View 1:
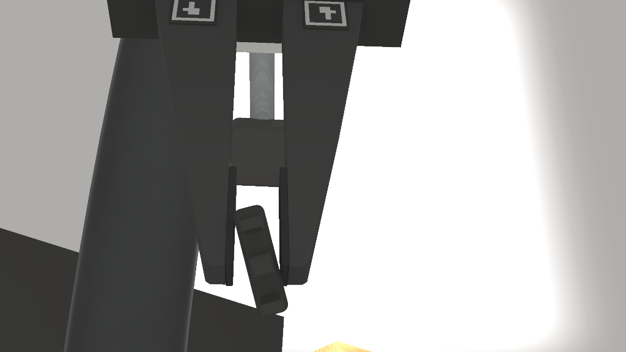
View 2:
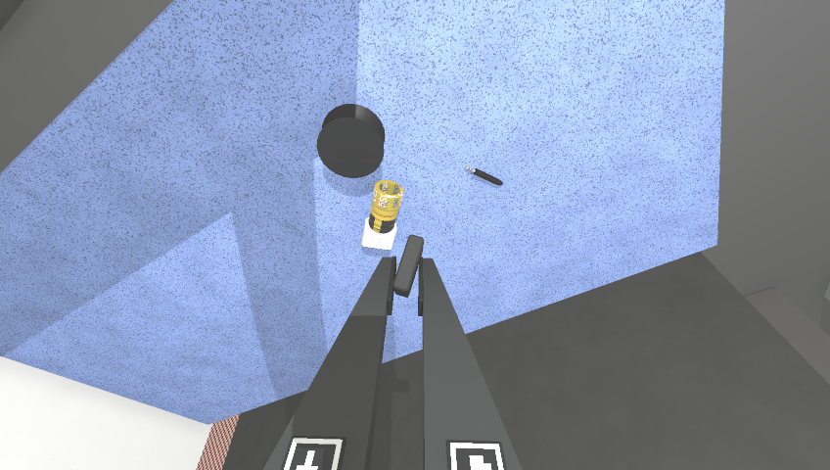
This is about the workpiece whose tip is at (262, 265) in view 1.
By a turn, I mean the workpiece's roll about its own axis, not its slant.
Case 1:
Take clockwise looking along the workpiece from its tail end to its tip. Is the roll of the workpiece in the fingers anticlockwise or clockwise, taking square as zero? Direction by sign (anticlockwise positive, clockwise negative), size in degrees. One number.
-15
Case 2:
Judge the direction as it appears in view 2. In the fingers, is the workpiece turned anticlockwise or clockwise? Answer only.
clockwise
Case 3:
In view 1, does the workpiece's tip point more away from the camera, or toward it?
toward
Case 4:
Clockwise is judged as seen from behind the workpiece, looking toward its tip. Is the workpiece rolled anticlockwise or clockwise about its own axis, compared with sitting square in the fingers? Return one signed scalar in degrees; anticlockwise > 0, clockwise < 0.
-15
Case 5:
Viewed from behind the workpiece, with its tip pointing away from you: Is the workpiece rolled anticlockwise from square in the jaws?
no
